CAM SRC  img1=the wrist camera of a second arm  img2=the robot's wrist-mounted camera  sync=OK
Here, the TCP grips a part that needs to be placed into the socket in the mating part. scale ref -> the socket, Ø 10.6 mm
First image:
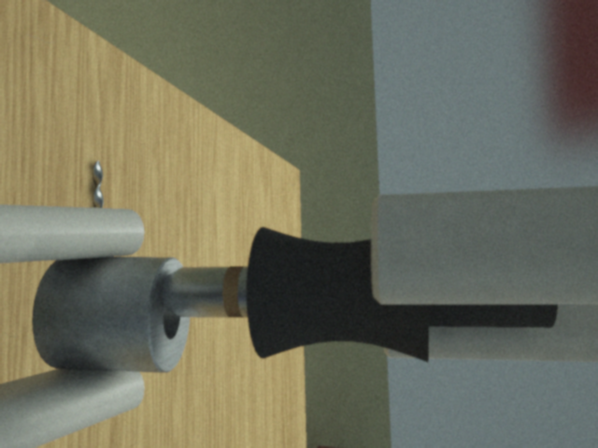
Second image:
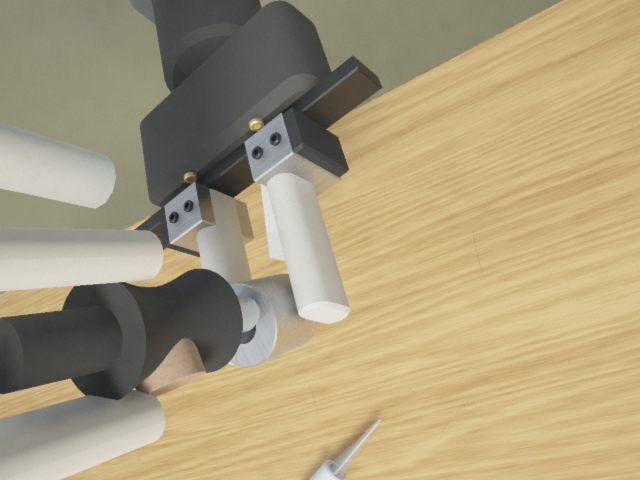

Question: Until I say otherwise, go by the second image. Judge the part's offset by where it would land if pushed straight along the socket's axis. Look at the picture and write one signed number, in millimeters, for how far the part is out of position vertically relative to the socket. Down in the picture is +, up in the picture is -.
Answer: -3.0 mm
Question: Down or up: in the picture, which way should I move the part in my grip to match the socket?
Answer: down
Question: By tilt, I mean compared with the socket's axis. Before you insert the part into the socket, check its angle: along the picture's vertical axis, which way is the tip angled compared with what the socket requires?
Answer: Down
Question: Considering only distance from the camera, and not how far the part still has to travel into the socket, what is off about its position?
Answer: It is too close to the camera
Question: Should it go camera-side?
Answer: No.
